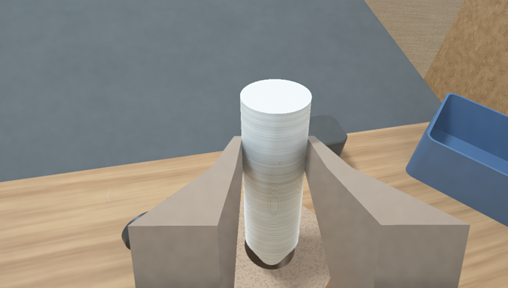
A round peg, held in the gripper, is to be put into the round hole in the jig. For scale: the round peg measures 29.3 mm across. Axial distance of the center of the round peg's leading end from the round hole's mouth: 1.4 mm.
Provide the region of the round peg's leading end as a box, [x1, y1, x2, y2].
[260, 245, 282, 264]

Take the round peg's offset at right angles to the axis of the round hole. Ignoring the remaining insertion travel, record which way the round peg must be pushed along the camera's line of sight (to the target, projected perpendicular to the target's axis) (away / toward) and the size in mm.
Away, 7 mm

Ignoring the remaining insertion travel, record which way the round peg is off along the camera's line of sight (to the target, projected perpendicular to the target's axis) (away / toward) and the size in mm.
Toward, 7 mm

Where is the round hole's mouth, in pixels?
[269, 245]

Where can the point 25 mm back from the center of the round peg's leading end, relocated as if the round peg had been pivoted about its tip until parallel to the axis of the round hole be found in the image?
[278, 231]

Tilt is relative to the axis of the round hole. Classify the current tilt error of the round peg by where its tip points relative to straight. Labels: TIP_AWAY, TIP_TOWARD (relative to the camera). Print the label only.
TIP_TOWARD

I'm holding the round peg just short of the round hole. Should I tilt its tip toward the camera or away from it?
Away from the camera.

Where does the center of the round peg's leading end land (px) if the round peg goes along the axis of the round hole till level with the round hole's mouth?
[270, 256]

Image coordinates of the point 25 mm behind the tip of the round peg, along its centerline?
[272, 225]

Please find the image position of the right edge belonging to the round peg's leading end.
[282, 257]

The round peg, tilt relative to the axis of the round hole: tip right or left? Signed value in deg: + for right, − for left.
+9.0

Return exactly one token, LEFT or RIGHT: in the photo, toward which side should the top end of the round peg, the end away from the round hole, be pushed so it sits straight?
RIGHT

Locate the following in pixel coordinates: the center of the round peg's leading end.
[271, 255]

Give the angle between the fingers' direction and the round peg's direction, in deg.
72.5°
